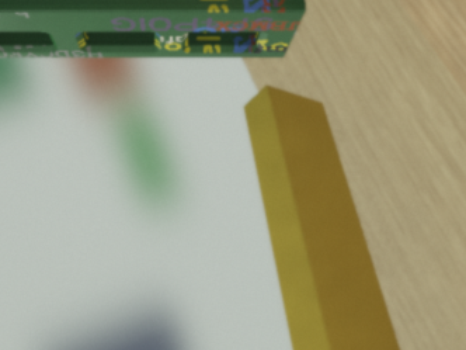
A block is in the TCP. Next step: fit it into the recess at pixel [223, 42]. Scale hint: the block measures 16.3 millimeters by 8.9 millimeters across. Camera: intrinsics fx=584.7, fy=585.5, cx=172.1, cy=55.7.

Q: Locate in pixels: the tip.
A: [283, 104]
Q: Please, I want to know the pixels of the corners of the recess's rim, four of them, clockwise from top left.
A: [188, 34], [262, 34], [256, 50], [187, 50]
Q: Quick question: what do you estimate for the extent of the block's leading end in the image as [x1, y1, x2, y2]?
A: [241, 83, 323, 123]
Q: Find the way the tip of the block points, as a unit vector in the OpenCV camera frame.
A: [-0.08, -0.75, 0.66]
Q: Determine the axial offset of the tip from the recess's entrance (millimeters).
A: 16.6 mm
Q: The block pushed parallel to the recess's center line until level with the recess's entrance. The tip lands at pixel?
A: [278, 36]
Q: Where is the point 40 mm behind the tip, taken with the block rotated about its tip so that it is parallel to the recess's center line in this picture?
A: [297, 298]
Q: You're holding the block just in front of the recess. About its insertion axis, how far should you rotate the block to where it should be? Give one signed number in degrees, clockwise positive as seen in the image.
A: -31°
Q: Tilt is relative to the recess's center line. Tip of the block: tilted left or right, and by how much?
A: Left by 7°
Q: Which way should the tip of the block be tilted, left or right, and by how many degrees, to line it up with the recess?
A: Right, 7 degrees
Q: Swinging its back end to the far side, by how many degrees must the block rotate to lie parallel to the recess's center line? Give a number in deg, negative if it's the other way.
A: +18
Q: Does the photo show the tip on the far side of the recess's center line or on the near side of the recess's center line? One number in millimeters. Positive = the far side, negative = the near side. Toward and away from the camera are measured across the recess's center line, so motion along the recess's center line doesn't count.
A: -2.0
